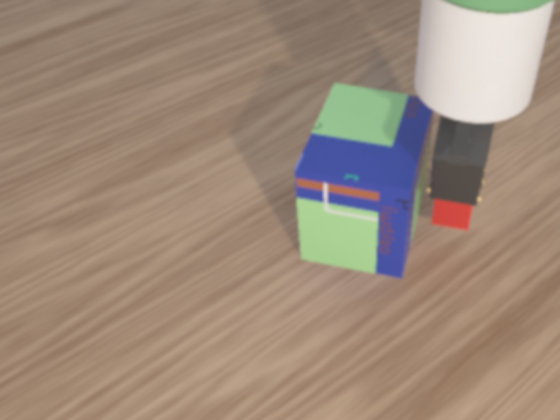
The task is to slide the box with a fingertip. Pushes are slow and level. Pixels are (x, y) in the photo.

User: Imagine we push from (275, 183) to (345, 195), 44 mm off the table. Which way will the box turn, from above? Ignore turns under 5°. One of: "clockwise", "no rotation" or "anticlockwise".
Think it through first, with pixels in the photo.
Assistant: In the photo, it goes mostly right.
The center of mass is at (367, 179). Projected to the push's height, it's at (367, 173).
The push's line passes below the center of mass.
Pushing right, below the center of mass, turns it counterclockwise.
Answer: anticlockwise
